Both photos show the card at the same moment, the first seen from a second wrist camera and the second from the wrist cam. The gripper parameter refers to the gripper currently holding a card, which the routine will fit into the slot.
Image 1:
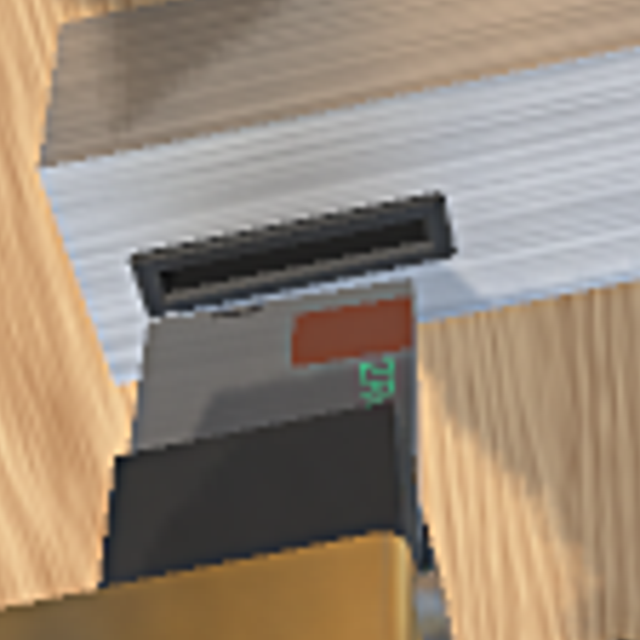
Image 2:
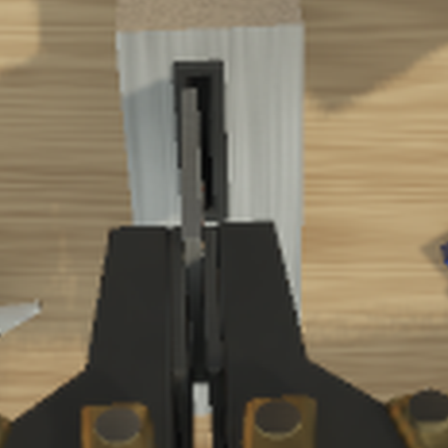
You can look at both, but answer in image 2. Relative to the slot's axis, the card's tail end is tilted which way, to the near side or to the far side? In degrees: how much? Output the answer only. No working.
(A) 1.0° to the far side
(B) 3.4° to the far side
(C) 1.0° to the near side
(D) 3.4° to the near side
D
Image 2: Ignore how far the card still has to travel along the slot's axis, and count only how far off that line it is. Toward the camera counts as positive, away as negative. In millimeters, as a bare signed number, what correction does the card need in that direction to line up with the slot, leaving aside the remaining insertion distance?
-1.4
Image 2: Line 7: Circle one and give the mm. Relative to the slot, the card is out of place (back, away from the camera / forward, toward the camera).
Forward, toward the camera, 1.4 mm
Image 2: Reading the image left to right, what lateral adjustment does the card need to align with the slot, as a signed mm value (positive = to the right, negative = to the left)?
+1.3 mm
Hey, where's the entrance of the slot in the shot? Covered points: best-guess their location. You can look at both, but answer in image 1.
[293, 260]
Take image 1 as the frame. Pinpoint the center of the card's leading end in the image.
[282, 306]
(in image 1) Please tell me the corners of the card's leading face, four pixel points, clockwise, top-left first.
[148, 319], [412, 275], [416, 294], [154, 336]
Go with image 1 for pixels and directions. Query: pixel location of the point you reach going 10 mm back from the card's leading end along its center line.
[277, 383]
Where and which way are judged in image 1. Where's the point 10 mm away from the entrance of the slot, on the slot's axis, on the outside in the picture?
[296, 332]
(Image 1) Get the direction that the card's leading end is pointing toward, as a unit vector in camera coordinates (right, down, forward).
[-0.02, -0.53, 0.85]
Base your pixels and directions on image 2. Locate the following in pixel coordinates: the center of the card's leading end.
[193, 160]
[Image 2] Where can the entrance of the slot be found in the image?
[202, 148]
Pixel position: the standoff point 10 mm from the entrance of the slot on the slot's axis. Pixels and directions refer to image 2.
[204, 193]
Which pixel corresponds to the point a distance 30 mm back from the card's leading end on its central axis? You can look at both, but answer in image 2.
[196, 304]
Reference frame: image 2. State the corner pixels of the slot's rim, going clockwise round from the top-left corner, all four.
[189, 79], [207, 78], [214, 211], [197, 212]
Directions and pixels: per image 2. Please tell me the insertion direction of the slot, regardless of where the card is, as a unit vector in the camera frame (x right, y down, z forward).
[-0.08, -0.52, 0.85]
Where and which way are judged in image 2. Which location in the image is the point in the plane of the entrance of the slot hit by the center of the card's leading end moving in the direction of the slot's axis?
[192, 140]
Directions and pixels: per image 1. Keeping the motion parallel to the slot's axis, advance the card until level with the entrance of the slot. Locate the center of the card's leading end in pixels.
[281, 275]
